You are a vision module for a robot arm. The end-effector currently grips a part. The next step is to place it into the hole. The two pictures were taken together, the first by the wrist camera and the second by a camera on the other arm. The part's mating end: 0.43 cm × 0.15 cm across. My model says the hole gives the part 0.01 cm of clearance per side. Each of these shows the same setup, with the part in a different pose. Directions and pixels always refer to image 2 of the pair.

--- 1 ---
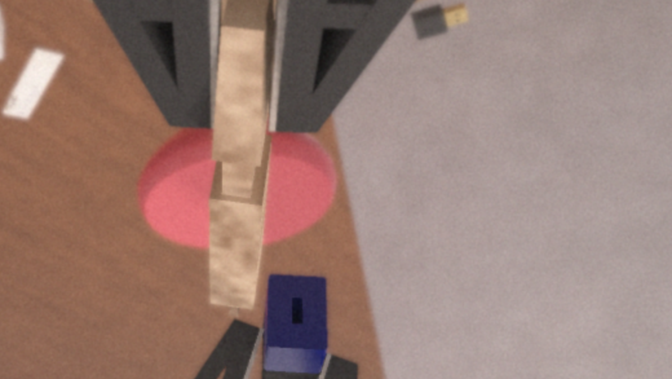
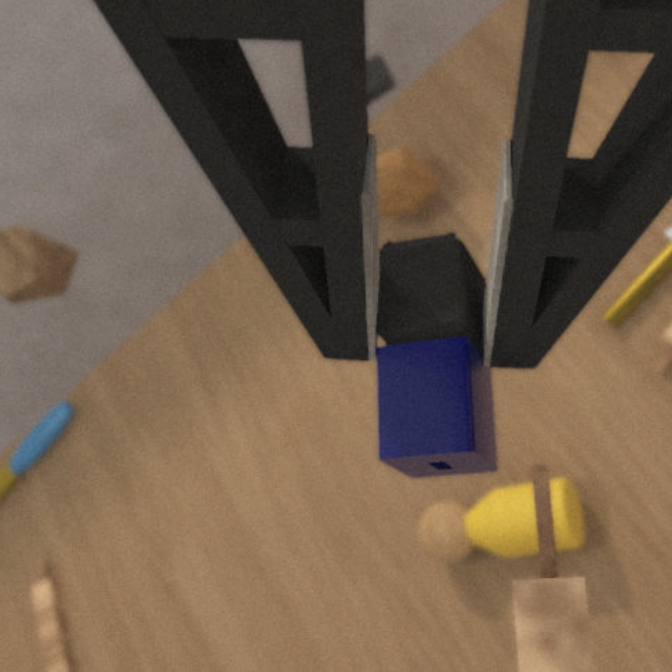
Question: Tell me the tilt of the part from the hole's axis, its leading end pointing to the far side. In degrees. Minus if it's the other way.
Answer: -3

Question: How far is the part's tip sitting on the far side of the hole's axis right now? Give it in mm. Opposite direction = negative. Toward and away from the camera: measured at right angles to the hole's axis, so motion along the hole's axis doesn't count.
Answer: -2
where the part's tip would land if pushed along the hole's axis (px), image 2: [539, 457]
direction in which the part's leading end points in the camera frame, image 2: [-0.04, -0.96, 0.29]

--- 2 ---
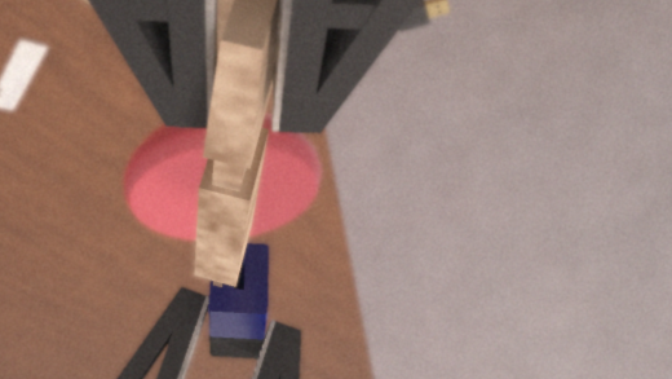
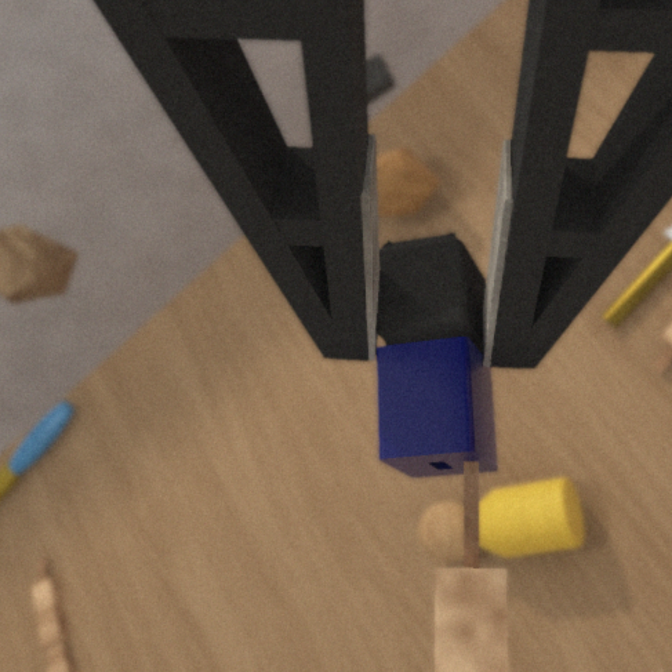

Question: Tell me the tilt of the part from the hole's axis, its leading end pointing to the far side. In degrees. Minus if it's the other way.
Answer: +1

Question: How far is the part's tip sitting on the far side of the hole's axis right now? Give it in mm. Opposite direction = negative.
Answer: -1
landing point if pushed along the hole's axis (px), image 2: [471, 463]
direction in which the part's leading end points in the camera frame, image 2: [0.03, -0.93, 0.37]

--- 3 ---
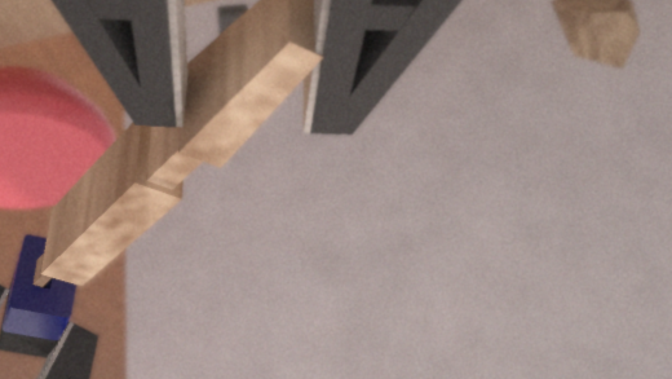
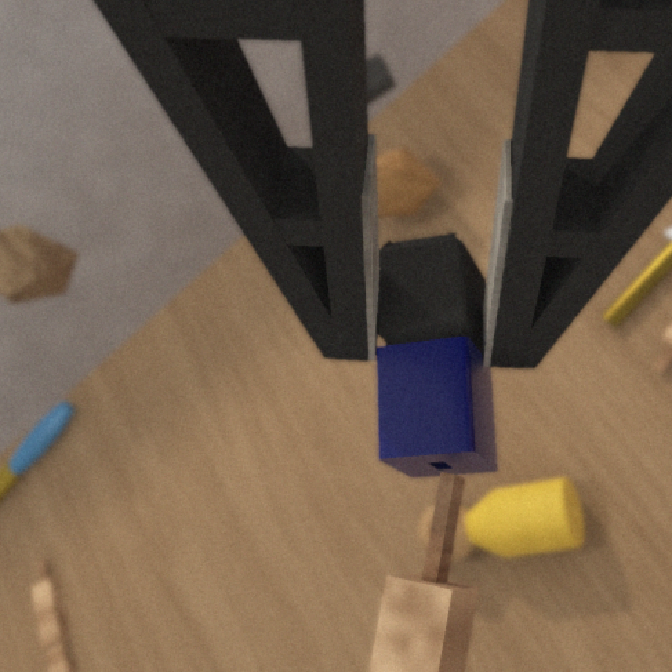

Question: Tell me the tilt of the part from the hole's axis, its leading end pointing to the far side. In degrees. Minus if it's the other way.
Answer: -8

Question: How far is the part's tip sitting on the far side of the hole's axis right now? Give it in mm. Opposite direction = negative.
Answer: -1
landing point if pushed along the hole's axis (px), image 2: [452, 464]
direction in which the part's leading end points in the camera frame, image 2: [0.19, -0.96, 0.20]

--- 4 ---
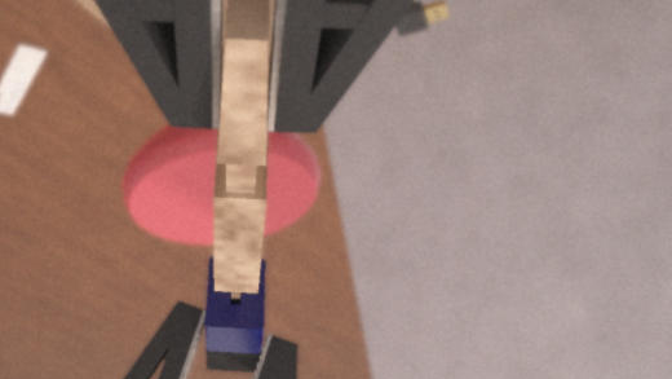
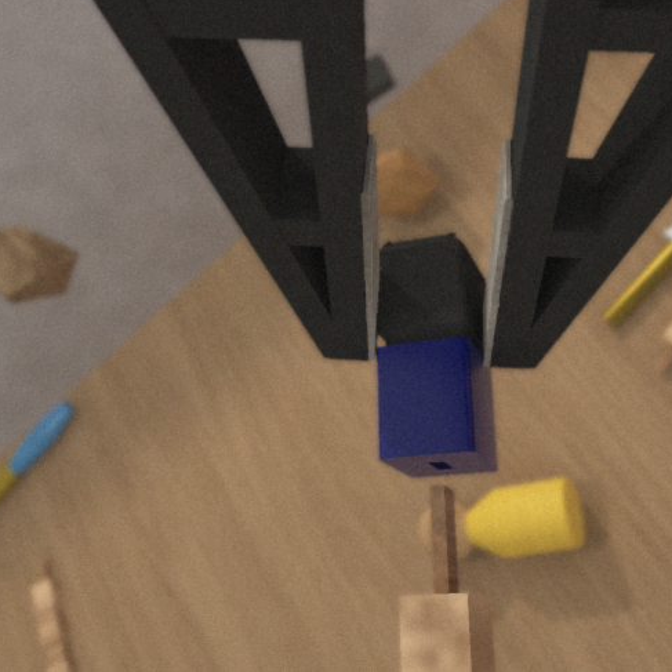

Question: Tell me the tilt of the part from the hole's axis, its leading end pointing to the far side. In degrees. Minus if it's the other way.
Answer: 0

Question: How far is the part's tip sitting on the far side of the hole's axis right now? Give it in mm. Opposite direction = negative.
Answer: 0
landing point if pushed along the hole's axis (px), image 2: [441, 465]
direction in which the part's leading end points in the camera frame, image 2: [-0.03, -0.94, 0.35]

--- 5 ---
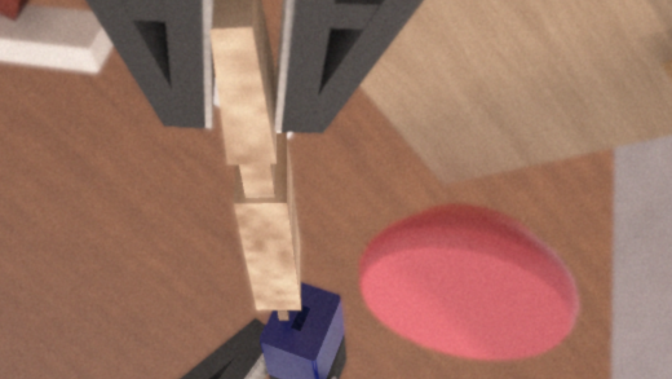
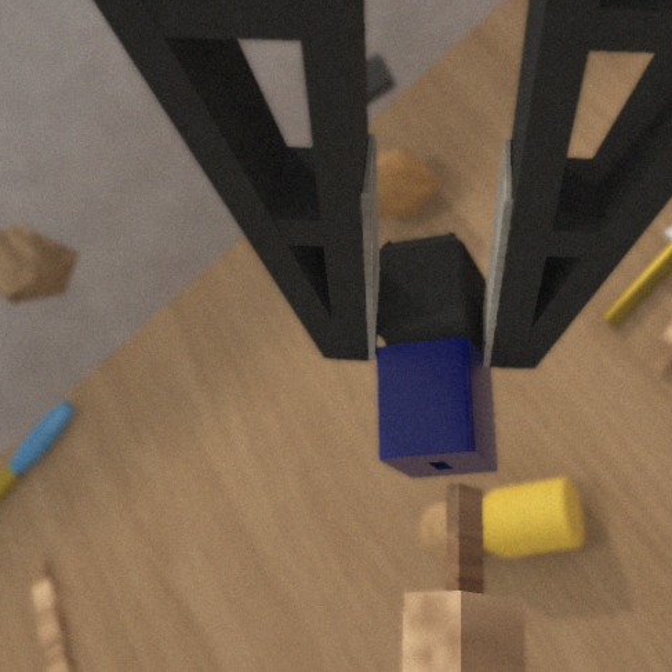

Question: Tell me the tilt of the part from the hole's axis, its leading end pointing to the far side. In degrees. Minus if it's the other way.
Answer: +2

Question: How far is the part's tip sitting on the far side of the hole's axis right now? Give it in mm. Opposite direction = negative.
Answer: -1
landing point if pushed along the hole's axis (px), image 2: [463, 463]
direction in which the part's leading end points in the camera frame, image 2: [0.03, -0.93, 0.38]
